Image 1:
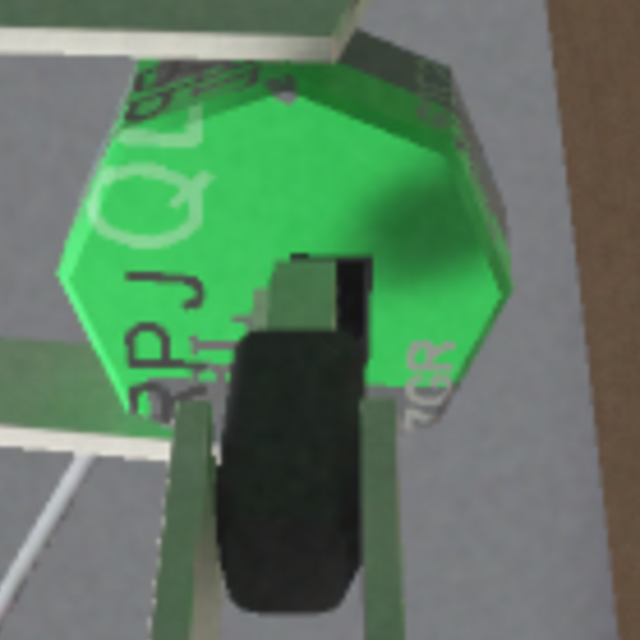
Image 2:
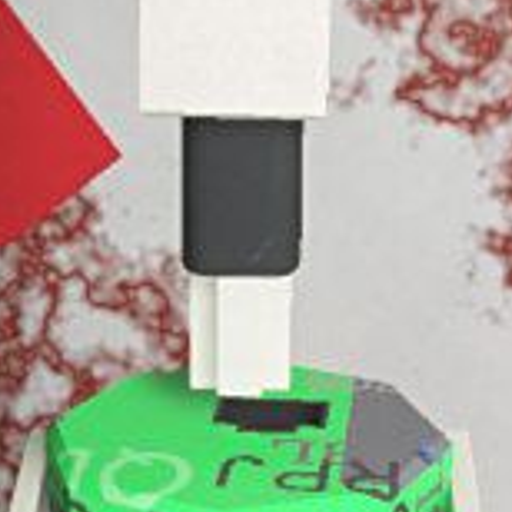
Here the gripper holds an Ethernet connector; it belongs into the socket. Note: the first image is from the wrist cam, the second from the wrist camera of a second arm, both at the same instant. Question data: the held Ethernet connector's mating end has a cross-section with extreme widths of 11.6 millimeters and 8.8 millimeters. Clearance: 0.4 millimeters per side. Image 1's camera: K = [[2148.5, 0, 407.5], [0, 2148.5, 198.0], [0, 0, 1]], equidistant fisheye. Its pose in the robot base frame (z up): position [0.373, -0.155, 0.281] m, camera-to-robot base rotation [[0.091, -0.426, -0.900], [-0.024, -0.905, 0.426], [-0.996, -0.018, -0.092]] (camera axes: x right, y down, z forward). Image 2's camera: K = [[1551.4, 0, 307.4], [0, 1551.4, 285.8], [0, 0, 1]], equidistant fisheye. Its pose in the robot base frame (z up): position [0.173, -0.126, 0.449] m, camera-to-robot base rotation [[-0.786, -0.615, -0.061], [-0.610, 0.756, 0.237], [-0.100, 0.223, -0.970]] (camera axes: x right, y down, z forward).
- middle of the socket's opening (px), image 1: (330, 310)
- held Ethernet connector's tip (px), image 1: (307, 306)
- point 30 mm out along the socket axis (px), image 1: (320, 466)
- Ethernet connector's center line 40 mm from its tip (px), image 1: (287, 532)
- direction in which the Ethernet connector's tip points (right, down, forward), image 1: [0.00, -0.47, 0.88]
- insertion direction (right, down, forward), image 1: [0.00, -0.46, 0.89]
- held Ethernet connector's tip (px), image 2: (242, 380)
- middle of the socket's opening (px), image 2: (272, 412)
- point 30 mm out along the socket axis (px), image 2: (271, 175)
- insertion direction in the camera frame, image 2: [-0.01, 0.96, 0.30]
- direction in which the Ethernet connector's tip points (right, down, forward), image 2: [-0.02, 0.95, 0.30]
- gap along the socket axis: 5 mm
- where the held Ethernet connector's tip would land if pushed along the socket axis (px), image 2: (242, 418)
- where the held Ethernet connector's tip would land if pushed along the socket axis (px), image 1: (309, 283)

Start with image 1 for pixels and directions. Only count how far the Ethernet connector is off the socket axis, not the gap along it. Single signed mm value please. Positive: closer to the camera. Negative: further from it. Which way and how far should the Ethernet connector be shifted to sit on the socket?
-3

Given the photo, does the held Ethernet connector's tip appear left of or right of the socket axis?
left

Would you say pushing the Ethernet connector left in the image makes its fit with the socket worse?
Yes

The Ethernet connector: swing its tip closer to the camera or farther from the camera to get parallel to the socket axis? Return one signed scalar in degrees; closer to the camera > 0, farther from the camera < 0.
-1
